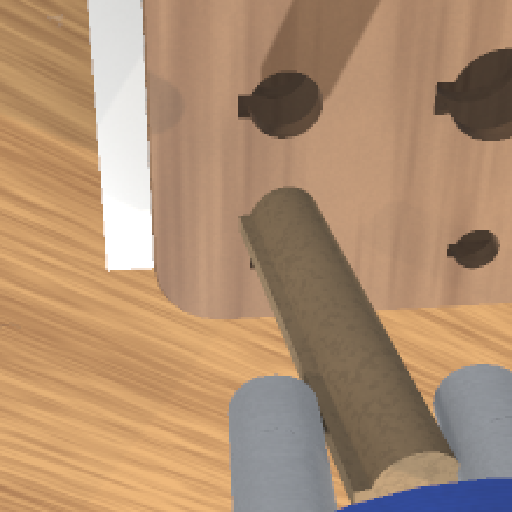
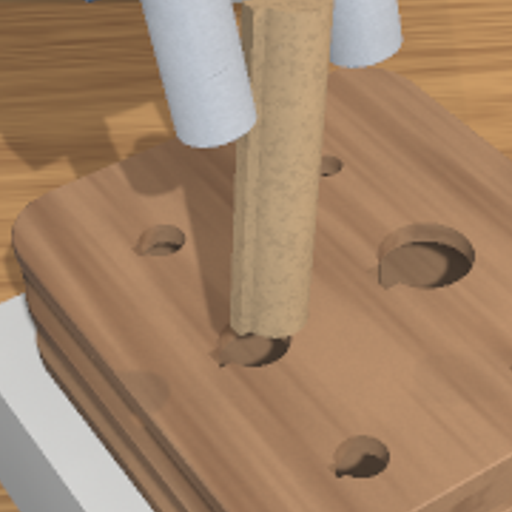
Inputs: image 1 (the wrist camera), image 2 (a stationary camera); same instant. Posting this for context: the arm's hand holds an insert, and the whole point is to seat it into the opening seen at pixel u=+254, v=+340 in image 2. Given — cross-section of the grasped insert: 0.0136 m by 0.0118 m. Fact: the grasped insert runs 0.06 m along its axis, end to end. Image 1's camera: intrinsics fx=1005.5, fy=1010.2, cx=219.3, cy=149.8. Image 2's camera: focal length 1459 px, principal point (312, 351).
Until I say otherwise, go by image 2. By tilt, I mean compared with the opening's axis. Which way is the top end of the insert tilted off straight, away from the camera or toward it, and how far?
Away from the camera, 4 degrees

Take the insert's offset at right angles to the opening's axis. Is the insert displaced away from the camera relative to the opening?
No

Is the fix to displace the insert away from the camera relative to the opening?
Yes

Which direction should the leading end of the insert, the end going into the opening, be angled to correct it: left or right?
right

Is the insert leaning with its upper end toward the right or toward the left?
Its upper end is leaning toward the right.
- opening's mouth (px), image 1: (286, 105)
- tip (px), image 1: (283, 216)
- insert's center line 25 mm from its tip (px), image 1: (328, 307)
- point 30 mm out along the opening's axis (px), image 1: (314, 195)
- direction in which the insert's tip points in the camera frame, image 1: [-0.21, -0.48, 0.85]
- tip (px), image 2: (273, 314)
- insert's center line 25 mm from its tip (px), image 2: (280, 193)
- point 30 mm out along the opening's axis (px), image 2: (243, 215)
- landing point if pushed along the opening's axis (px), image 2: (278, 385)
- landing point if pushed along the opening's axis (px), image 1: (270, 163)
